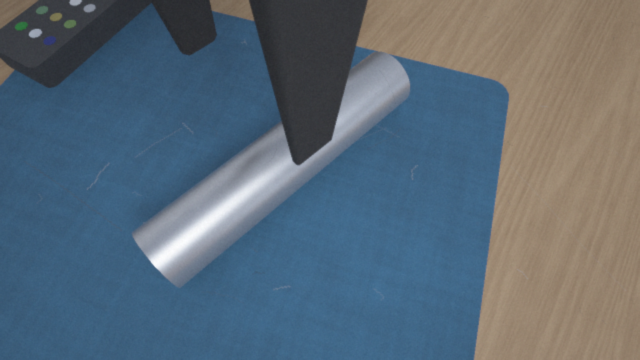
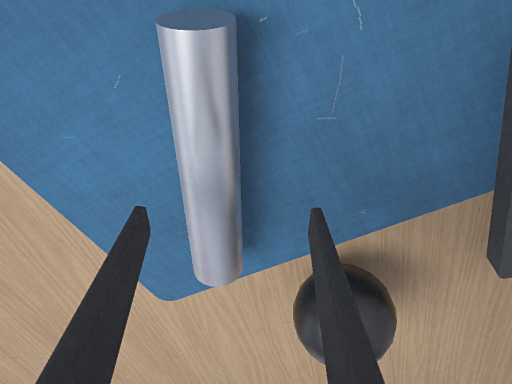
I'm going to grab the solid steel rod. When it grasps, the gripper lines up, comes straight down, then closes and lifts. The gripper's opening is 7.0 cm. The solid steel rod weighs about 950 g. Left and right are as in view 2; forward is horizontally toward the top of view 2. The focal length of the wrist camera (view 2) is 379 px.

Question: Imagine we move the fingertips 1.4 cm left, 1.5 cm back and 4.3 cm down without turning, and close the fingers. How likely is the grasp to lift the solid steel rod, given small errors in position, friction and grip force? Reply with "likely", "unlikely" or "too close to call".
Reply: likely

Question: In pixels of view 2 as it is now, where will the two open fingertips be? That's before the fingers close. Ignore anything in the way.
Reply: (146, 185) and (273, 186)

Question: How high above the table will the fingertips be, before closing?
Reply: 1.4 cm

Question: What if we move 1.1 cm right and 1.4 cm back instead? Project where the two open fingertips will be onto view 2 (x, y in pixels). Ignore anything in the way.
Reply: (178, 240) and (331, 242)

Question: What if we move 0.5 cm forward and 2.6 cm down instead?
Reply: (158, 175) and (304, 176)

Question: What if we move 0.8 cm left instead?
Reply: (130, 218) and (291, 220)
